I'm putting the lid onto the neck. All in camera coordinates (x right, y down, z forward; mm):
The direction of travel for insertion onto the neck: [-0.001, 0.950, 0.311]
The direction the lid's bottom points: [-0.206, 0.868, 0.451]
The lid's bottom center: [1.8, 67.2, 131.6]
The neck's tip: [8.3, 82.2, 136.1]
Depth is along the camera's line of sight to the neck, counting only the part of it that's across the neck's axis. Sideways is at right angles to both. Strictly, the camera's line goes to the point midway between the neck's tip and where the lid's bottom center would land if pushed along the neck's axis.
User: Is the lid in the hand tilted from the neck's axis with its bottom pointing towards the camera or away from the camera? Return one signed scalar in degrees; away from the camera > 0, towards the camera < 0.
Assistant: 9
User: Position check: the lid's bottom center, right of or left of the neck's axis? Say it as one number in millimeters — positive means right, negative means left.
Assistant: -6.5
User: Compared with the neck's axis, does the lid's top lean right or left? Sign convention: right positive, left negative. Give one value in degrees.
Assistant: 12
